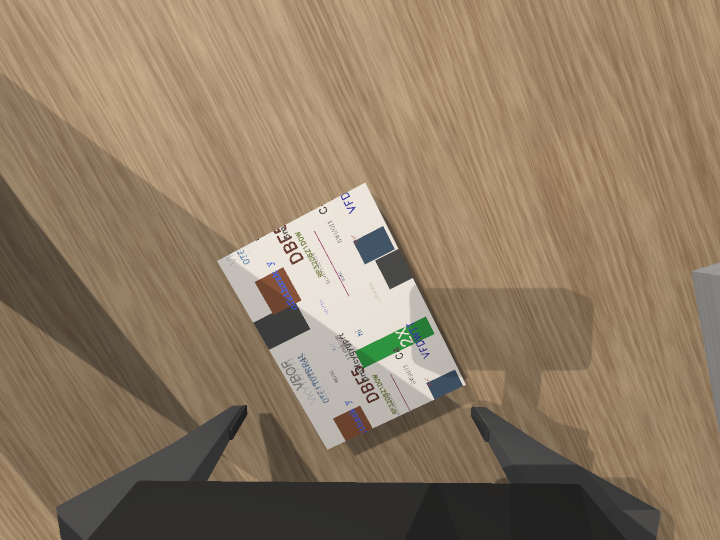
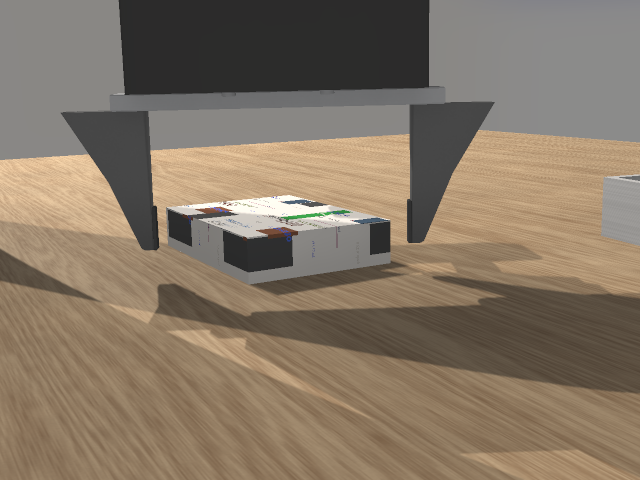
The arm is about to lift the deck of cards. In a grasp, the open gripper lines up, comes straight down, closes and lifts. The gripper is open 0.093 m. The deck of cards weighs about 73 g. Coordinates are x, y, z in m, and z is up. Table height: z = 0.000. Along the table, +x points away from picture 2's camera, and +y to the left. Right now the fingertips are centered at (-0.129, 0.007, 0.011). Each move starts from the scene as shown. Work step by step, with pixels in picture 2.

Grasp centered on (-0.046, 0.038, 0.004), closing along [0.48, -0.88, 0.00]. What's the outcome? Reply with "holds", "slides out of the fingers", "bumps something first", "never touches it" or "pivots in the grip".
Open fingertips: (127, 236) and (312, 216)
Their height above the table: 0.004 m
Way in: clear.
Between the pads: nothing. They close 0.005 m to the side of it.
Answer: never touches it

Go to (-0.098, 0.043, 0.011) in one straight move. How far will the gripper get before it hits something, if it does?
Path of the gripper's tip: (283, 245) to (199, 232)
Height above the table: 0.011 m to 0.011 m
After 0.015 m, a finger hits the deck of cards at (377, 221).
Answer: About 0.015 m

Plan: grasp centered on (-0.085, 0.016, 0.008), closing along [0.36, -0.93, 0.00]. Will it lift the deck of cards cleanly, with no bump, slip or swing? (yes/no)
Open fingertips: (156, 243) and (366, 224)
Their height above the table: 0.008 m
Way in: clear.
The fingers overlap it by 0.010 m from their tips.
Width at the pads: 0.062 m
Once gripped, the pads press on it about 10° from head-on.
Weight: about 73 g
Center of mass: (271, 233), 0.006 m horizontally from the middle of where it's gripped
The pads can hold that.
Answer: yes

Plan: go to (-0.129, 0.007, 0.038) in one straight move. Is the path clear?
Path of the gripper's tip: (283, 245) to (281, 173)
Height above the table: 0.011 m to 0.038 m
Nothing is in the way.
Answer: Yes

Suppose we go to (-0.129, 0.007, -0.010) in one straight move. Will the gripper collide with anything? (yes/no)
Path of the gripper's tip: (283, 245) to (285, 299)
Height above the table: 0.011 m to -0.010 m
After 0.012 m, a finger hits the table at (411, 273).
Answer: yes

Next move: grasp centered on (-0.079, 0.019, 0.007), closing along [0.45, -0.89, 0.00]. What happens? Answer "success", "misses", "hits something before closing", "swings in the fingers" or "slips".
Open fingertips: (155, 243) and (354, 221)
Their height above the table: 0.007 m
Way in: clear.
The fingers overlap it by 0.010 m from their tips.
Width at the pads: 0.061 m
Once gripped, the pads press on it head-on.
Weight: about 73 g
Center of mass: (271, 233), 0.013 m horizontally from the middle of where it's gripped
The pads can hold that.
Answer: success

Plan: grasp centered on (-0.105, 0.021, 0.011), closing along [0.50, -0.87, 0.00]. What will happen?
Open fingertips: (140, 249) and (350, 223)
Their height above the table: 0.011 m
Way in: clear.
The fingers overlap it by 0.006 m from their tips.
Width at the pads: 0.061 m
Once gripped, the pads press on it head-on.
Weight: about 73 g
Center of mass: (271, 233), 0.009 m horizontally from the middle of where it's gripped
The pads can hold that.
Answer: It's held firmly, and lifts cleanly.
